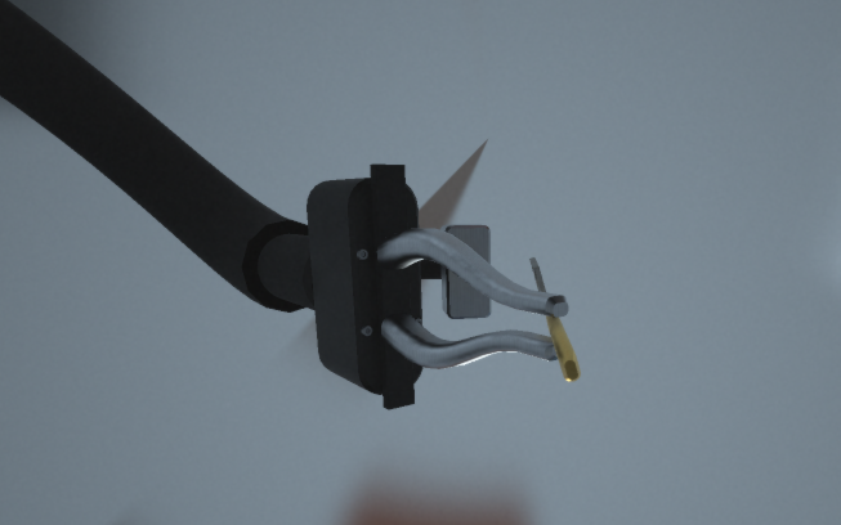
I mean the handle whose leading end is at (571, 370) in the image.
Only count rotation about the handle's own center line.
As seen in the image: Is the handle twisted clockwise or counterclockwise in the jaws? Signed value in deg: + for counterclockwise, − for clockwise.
16
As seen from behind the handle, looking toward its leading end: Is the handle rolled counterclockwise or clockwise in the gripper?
clockwise
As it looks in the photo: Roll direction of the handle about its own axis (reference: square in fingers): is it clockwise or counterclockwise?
counterclockwise
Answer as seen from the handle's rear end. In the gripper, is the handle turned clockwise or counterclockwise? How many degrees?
16° clockwise
